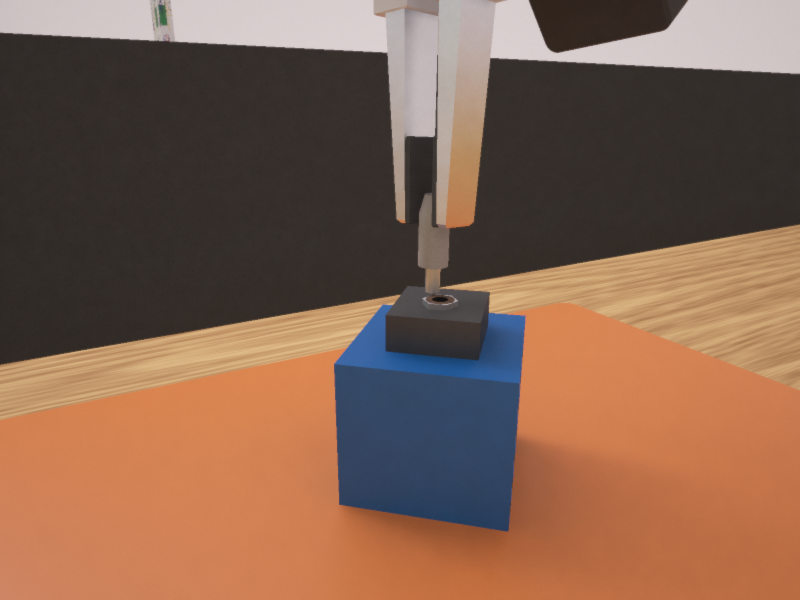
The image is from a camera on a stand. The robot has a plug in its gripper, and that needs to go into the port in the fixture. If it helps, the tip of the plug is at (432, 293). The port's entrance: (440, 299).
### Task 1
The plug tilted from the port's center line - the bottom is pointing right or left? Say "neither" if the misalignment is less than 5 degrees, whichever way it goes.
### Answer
neither

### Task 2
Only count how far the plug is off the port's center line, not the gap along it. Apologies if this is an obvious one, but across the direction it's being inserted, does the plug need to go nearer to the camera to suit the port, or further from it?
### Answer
nearer

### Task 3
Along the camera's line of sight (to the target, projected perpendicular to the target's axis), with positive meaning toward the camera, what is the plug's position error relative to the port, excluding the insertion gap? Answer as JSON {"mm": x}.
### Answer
{"mm": -6.6}

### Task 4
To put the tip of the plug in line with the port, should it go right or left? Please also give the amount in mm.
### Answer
Right, 3.0 mm

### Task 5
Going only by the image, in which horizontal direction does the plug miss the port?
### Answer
Leftward
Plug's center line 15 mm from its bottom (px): (433, 254)
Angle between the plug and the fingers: 5 degrees
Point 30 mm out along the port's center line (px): (442, 217)

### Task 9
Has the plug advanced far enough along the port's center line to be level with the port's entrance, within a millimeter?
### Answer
Yes
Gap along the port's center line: 0.2 mm
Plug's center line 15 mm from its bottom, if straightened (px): (432, 254)
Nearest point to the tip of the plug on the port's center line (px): (440, 299)
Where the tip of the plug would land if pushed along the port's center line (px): (432, 293)
